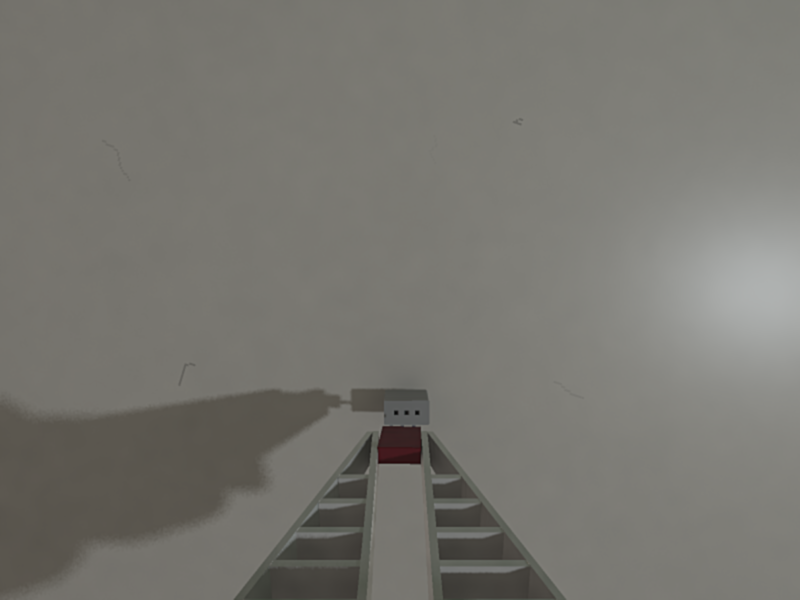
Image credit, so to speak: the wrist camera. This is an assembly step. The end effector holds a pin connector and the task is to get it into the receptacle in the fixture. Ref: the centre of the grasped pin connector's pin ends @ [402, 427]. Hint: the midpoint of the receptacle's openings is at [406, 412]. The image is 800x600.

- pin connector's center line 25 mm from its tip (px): [399, 451]
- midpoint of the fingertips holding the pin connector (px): [400, 445]
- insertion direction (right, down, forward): [0.00, -0.07, 1.00]
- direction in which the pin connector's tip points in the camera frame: [0.03, -0.04, 1.00]
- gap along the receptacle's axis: 12.1 mm
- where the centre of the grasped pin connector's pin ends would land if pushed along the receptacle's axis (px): [402, 416]
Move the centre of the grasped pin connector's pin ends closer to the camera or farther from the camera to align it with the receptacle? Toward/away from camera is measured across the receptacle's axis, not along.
closer
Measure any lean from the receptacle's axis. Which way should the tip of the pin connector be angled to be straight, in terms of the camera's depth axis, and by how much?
Toward the camera, 2°
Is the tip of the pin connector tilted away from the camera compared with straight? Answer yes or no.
yes
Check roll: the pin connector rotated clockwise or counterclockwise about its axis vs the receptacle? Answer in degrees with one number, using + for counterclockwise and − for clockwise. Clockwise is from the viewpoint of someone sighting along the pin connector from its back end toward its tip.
0
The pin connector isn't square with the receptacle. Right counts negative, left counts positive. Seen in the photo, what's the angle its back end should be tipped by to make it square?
-2°
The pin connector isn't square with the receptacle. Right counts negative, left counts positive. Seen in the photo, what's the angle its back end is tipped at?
2°
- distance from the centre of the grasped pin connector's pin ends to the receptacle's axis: 1.9 mm
